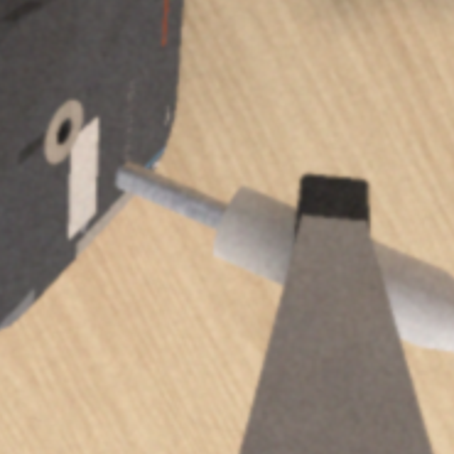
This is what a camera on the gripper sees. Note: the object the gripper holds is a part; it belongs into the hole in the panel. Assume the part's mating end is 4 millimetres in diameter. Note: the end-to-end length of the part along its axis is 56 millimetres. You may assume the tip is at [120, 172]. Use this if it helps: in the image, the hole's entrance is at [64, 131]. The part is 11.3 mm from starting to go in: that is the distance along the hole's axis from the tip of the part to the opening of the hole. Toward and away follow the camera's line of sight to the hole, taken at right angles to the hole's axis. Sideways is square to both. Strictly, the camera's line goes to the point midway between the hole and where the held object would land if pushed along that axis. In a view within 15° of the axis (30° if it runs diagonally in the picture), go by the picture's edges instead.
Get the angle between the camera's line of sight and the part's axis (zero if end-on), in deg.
70 degrees
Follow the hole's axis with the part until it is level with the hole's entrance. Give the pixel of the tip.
[53, 152]
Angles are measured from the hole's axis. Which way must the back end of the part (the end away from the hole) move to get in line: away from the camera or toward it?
Toward it
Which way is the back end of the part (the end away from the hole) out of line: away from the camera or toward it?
Away from the camera
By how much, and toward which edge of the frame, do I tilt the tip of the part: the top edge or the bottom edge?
6° toward the bottom edge
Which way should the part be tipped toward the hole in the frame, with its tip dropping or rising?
dropping
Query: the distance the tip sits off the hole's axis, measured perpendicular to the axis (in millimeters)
3.4 mm
